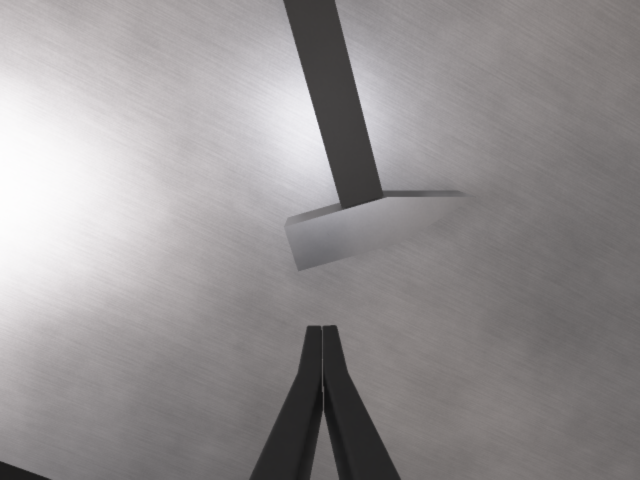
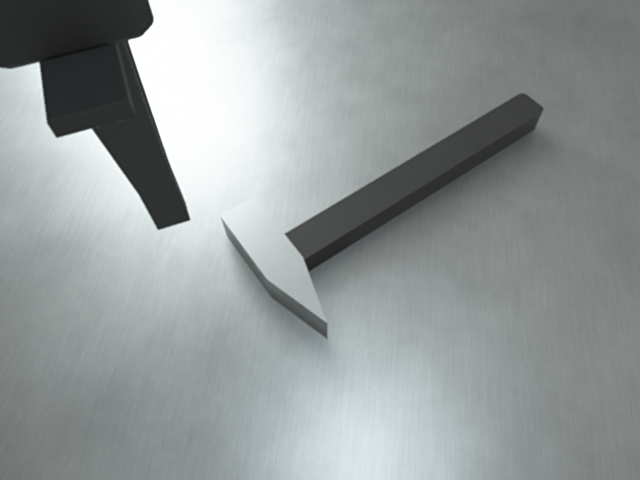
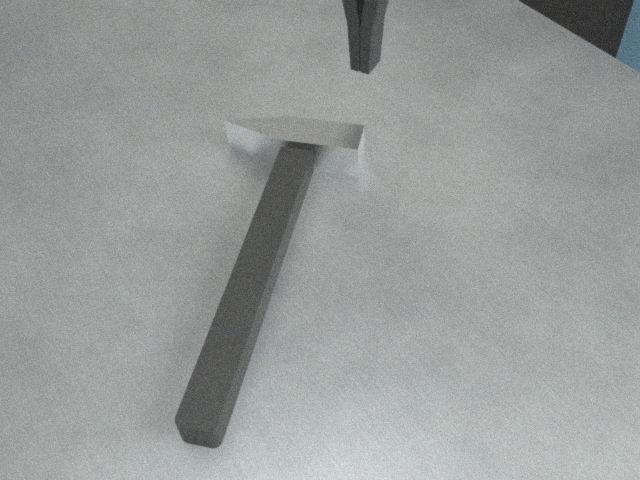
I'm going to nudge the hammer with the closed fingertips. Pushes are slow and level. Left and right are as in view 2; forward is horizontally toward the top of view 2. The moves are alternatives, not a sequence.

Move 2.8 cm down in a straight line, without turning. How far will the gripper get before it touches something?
All the way

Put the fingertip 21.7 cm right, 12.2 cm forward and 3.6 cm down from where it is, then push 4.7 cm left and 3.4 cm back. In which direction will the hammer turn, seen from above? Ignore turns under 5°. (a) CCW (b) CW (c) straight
c

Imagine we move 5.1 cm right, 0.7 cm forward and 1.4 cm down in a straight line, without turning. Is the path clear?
Yes
